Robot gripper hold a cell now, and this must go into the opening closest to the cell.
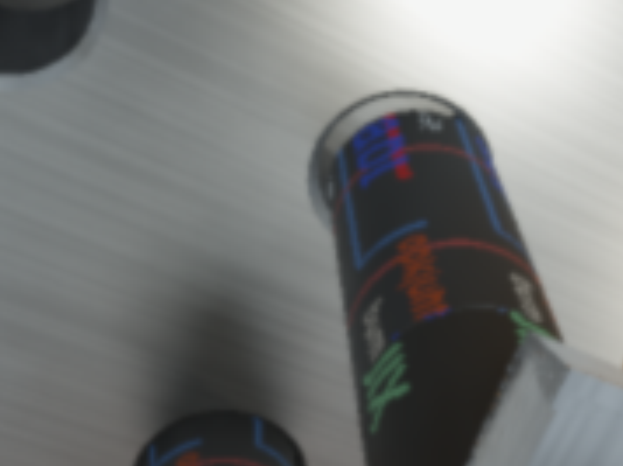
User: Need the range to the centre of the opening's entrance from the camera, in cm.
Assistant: 15.7 cm
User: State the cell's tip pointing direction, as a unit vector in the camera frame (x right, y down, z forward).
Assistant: [-0.21, -0.46, 0.86]
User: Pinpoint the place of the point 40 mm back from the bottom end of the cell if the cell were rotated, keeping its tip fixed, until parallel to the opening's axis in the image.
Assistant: (471, 394)
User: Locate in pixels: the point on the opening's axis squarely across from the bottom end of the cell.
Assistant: (409, 204)
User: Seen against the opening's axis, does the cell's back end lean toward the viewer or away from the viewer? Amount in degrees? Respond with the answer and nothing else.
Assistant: Toward, 0.3°
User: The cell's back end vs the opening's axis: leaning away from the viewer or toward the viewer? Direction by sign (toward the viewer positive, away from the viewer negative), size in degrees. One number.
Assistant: 0.3
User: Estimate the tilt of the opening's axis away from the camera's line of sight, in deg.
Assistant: 26.4°
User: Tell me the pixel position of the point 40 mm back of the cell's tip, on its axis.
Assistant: (467, 394)
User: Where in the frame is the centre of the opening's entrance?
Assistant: (402, 176)
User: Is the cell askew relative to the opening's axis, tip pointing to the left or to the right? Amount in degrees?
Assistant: Right, 0.5°
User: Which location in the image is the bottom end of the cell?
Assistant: (412, 185)
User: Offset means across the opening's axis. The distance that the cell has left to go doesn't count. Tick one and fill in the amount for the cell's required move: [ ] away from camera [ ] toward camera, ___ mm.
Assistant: Away from camera, 2 mm
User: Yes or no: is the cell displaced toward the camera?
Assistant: Yes
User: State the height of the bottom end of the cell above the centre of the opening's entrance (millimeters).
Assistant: 7 mm
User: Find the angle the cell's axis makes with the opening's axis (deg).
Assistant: 0.6°
